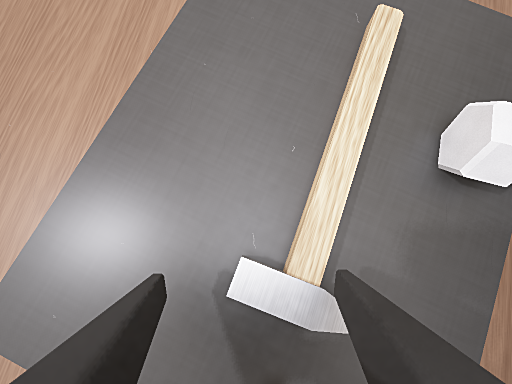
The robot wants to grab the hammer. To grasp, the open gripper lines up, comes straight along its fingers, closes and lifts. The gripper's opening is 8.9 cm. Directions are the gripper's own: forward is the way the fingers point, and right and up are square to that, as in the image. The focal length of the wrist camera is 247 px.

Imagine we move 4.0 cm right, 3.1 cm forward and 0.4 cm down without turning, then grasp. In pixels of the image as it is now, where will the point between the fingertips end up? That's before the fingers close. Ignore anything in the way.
(311, 255)

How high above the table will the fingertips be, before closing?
1.1 cm

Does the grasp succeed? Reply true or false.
false
